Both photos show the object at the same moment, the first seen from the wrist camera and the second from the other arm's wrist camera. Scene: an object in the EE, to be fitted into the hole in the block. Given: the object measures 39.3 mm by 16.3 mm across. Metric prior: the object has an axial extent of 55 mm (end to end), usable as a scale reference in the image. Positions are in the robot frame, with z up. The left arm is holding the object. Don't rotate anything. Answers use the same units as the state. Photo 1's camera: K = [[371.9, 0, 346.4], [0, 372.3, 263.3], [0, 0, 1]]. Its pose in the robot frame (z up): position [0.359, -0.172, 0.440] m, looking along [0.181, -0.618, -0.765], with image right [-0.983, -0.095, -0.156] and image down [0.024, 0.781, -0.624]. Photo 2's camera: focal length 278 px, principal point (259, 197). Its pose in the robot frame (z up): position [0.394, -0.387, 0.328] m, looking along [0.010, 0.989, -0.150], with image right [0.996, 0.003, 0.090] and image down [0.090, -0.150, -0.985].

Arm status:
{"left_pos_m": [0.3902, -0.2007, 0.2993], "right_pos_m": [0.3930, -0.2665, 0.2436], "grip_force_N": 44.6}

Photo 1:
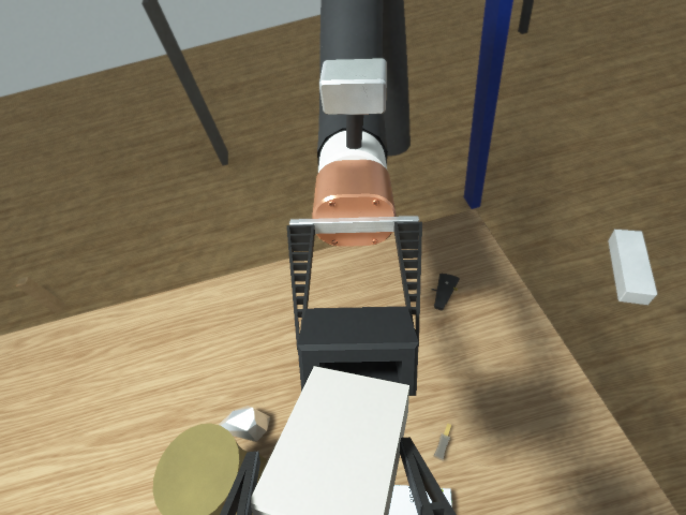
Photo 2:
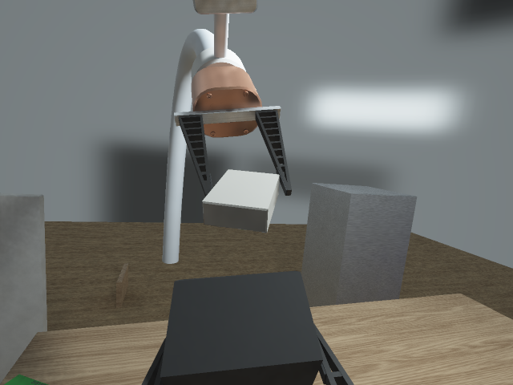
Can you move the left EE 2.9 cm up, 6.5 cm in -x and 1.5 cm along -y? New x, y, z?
[0.3252, -0.2157, 0.3283]

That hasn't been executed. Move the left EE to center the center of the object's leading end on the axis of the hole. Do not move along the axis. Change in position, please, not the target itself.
[0.0008, 0.0115, -0.0191]
